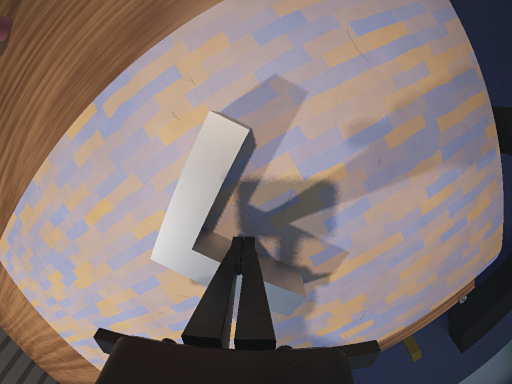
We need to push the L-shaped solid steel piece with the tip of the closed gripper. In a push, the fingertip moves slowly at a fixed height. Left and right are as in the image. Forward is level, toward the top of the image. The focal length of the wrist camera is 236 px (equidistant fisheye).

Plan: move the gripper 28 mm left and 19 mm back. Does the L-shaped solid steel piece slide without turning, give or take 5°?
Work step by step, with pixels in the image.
The push goes from (243, 242) to (202, 266).
In the image, it goes mostly left.
The center of mass is at (220, 233).
The push's line passes below the center of mass.
Pushing left, below the center of mass, turns it clockwise.
Answer: No.

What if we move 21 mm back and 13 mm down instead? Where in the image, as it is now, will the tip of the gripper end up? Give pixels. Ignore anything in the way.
(245, 259)
